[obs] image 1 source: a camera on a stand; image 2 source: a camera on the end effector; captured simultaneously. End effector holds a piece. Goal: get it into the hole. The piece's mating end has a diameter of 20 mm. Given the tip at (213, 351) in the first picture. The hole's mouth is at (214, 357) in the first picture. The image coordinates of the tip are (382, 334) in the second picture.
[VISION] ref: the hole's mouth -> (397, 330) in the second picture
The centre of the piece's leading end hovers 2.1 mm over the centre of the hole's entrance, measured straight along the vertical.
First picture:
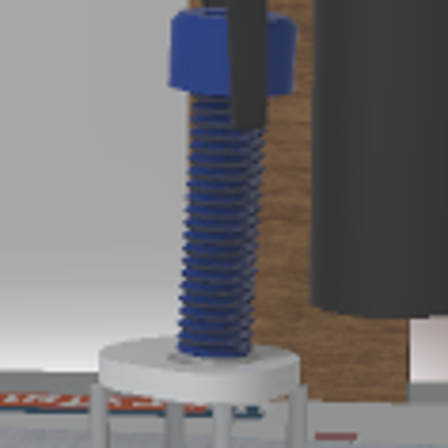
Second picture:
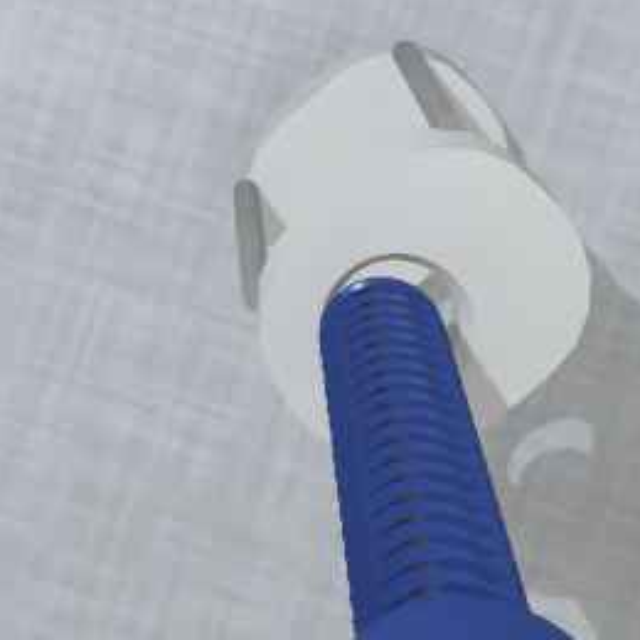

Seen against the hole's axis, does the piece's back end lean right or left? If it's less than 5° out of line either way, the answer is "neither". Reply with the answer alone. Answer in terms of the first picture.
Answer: neither

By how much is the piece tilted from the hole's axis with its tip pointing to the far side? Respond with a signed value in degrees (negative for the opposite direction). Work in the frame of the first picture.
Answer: 2

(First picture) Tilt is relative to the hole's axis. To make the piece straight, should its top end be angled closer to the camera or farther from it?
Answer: It should be angled farther from the camera.

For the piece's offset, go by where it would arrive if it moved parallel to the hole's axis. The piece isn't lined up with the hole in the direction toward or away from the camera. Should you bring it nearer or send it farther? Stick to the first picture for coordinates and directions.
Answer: Farther

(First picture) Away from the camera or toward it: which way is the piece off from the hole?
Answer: toward
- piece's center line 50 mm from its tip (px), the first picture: (226, 154)
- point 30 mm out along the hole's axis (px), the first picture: (215, 240)
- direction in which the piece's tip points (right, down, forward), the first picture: [-0.05, 0.94, 0.34]
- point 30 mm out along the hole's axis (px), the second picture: (438, 459)
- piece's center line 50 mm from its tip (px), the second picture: (439, 607)
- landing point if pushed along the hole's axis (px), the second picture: (379, 326)
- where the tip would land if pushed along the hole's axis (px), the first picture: (213, 359)
